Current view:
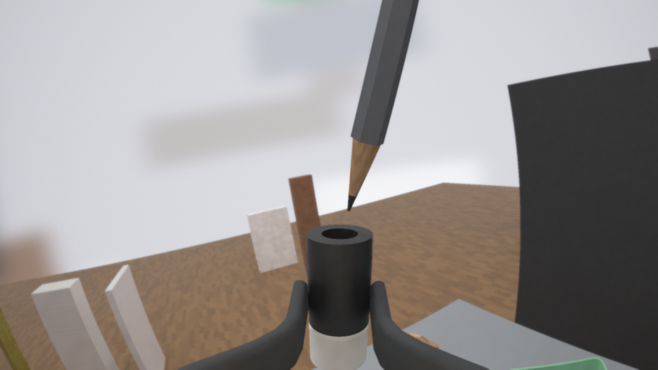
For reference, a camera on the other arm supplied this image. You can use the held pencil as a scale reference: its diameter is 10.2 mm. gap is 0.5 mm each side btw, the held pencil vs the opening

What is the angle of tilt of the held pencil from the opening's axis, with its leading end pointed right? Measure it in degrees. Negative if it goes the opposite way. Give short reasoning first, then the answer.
Leading end at (348, 210)
50 mm back along its center line: (388, 55)
If it were straight, that would be at (348, 57)
The difference has a component of 36.3 px right
At about 3.3 px/mm, that's 36.3 / 3.3 = 11.0 mm
Its back end leans asin(11.0 / 50) = 13° that way, so its leading end points left
=> -13
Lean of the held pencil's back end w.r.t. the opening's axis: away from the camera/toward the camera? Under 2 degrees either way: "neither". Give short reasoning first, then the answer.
If it were straight, the held pencil would be seen about 77° from end-on
It's seen about 63° from end-on
Its back end leans 77 - 63 = 14° toward the camera, so its leading end points away from the camera
=> toward
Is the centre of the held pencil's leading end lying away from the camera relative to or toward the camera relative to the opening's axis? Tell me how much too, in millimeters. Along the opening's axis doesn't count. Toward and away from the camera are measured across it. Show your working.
Leading end at (348, 210), opening at (339, 233)
Gap along the axis ≈ 5.4 mm
Pushed straight in, it lands at (348, 226)
Its miss has a component of 7.1 px away from the camera
Scale that way ≈ 0.9 px/mm
Offset = 7.1 / 0.9 = 7.9 mm
=> away, 7.9 mm
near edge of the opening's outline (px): (339, 239)
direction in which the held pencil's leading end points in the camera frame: [-0.20, 0.90, 0.39]
